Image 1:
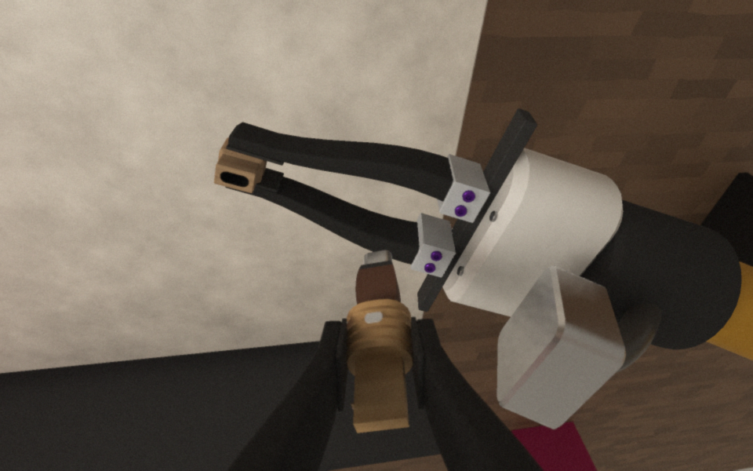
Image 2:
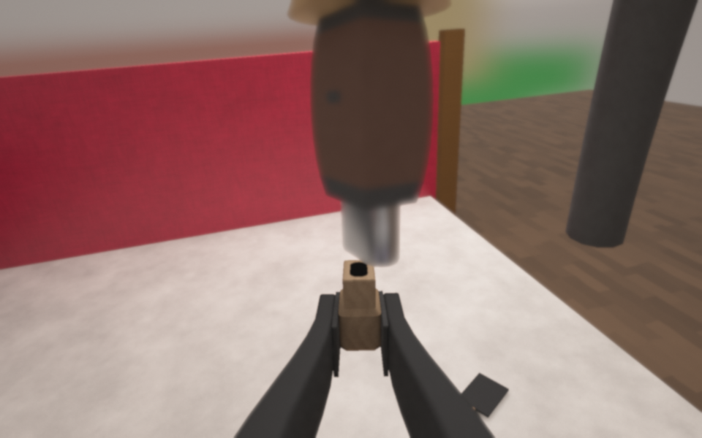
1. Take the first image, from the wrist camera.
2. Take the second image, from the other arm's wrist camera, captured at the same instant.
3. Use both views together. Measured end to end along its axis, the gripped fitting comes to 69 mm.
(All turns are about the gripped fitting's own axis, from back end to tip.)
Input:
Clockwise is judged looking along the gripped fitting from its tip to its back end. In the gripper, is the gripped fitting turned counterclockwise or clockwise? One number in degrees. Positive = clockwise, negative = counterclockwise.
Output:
10.3
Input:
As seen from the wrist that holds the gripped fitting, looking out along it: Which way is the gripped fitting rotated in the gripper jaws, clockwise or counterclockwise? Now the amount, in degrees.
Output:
10.3° counterclockwise
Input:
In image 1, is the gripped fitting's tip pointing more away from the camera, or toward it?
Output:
away
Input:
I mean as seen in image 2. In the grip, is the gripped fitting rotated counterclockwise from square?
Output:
yes
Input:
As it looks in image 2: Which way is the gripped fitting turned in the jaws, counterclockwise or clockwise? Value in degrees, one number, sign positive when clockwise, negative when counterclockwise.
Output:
-10.3
